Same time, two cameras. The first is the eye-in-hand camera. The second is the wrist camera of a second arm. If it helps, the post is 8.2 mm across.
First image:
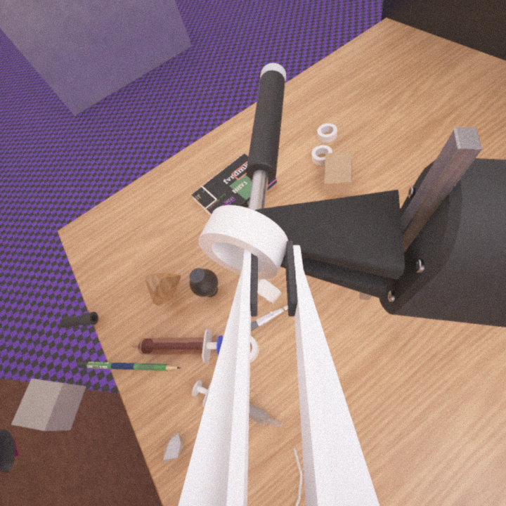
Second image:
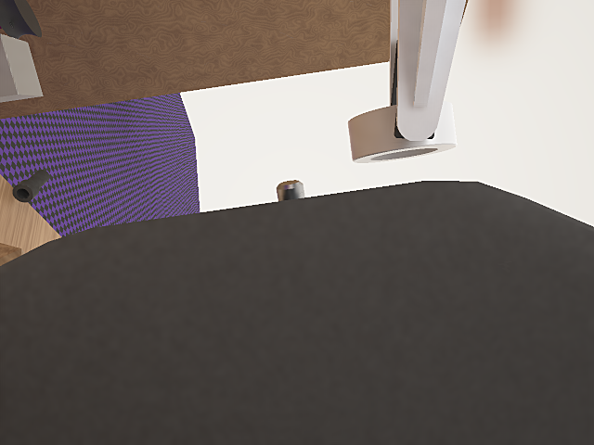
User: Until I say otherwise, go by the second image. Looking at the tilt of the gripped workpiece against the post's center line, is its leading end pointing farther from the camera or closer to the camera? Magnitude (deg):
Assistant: closer, 15 degrees
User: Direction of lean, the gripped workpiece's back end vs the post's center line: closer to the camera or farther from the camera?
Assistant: farther
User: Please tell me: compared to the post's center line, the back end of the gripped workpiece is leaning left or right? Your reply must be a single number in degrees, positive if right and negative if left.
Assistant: 0
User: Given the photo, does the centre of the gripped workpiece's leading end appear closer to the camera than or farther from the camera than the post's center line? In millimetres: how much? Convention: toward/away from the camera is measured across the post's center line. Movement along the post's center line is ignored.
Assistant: closer, 2.0 mm
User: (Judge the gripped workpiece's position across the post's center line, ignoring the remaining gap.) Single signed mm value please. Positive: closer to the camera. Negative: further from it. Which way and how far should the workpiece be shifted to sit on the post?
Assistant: -2.0
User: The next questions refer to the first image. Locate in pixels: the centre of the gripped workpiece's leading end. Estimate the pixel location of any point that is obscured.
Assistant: (249, 231)
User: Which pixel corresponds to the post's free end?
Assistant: (249, 261)
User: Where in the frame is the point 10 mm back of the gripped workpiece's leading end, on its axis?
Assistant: (238, 255)
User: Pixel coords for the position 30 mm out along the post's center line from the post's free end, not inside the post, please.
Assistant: (241, 328)
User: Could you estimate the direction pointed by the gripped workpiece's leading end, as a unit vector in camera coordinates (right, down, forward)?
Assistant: [0.36, -0.83, 0.43]
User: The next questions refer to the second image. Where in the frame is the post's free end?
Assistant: (289, 182)
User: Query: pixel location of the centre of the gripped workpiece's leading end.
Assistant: (403, 154)
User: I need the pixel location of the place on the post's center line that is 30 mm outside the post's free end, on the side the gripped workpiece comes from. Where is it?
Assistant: (271, 76)
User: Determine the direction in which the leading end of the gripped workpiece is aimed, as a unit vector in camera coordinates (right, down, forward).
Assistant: [0.13, 0.99, 0.02]
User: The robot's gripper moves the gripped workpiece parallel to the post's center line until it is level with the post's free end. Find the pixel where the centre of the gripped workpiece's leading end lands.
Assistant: (404, 168)
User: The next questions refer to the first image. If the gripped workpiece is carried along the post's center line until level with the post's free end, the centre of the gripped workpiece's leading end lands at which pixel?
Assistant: (251, 222)
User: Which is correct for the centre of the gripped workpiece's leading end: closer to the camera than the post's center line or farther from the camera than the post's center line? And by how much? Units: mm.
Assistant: closer, 33.2 mm
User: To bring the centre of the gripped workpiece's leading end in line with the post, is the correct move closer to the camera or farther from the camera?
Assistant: farther
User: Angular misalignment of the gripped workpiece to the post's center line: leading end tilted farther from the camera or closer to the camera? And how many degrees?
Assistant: closer, 2 degrees
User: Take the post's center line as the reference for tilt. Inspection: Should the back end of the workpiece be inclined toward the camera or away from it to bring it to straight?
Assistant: The back end should be inclined 2° toward the camera.
